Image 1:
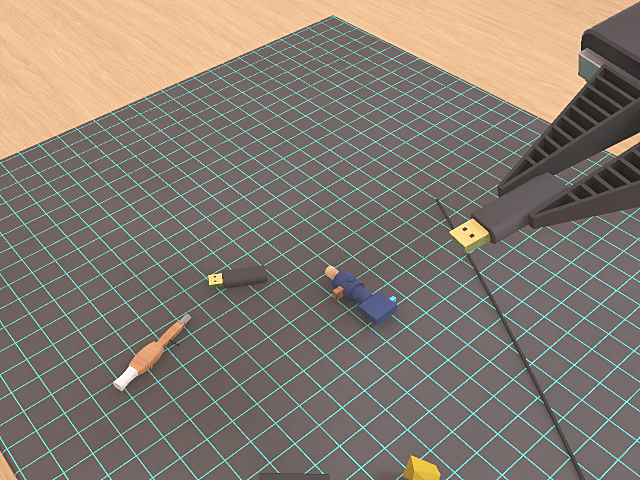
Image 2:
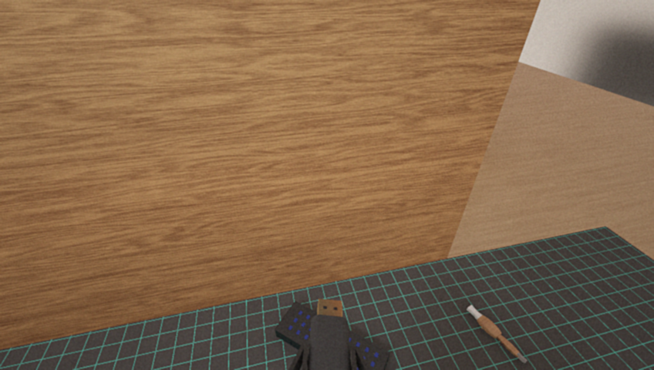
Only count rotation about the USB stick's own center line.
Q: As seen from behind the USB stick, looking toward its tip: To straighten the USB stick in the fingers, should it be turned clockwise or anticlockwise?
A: Anticlockwise
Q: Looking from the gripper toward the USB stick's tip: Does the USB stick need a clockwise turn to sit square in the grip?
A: No
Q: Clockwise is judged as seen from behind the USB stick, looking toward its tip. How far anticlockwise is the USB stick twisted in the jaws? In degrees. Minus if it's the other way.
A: -7
